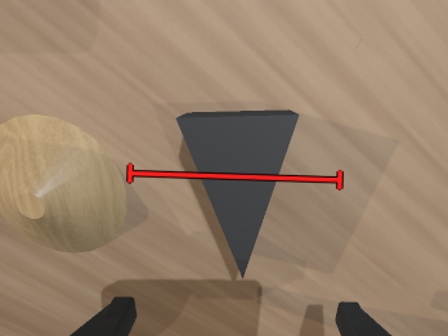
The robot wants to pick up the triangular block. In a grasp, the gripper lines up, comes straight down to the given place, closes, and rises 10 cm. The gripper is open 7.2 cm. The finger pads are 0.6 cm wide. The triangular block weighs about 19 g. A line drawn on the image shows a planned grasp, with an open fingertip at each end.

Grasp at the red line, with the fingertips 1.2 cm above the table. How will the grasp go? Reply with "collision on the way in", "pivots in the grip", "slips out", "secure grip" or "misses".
secure grip
